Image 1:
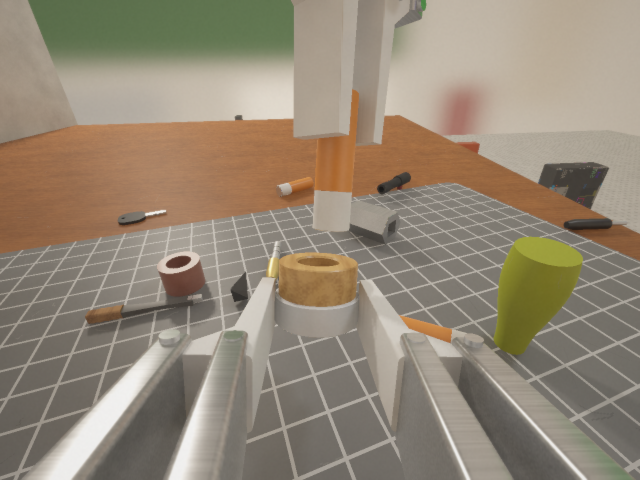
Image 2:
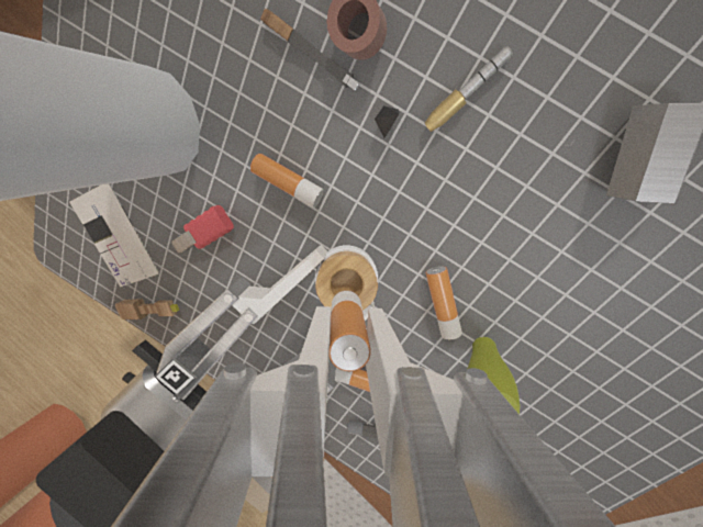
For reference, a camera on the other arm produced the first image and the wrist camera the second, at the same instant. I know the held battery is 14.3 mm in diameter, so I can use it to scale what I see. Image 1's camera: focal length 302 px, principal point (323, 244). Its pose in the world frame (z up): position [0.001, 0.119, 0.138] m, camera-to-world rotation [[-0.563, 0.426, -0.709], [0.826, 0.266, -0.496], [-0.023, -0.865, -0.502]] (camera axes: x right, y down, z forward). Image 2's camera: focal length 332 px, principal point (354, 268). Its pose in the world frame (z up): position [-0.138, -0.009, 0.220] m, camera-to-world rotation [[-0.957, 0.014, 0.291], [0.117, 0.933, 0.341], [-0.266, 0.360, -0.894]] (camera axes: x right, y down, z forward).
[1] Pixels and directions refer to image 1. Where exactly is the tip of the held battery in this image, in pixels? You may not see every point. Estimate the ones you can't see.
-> (330, 229)
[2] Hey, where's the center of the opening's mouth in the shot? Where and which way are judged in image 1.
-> (318, 260)
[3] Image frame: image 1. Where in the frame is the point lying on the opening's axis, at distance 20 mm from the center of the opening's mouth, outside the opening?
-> (320, 212)
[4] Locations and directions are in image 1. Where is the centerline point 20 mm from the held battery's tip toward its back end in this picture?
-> (334, 177)
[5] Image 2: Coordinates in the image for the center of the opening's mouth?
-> (346, 285)
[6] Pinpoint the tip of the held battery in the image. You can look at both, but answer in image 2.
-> (346, 304)
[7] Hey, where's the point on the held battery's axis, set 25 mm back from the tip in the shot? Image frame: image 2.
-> (347, 324)
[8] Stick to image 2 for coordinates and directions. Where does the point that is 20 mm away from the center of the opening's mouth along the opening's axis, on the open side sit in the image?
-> (347, 296)
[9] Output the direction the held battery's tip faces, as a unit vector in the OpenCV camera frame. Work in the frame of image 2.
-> [-0.05, -0.22, 0.98]
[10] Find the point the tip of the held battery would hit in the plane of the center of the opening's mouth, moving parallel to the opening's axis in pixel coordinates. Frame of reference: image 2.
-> (346, 296)
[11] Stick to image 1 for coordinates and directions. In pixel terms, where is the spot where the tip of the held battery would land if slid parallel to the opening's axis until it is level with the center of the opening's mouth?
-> (329, 263)
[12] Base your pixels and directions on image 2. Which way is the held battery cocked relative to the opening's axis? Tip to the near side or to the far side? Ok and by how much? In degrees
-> 1° to the near side
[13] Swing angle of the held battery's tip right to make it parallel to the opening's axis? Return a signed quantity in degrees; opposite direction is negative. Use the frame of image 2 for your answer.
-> 1
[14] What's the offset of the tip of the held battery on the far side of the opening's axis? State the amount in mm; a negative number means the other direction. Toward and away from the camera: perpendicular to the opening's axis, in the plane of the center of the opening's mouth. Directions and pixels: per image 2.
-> 6
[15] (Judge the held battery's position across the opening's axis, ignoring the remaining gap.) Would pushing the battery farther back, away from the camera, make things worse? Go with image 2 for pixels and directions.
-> Yes
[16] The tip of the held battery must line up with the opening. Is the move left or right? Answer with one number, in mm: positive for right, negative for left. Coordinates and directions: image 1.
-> -4
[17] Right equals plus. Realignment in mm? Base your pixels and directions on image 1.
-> -4 mm
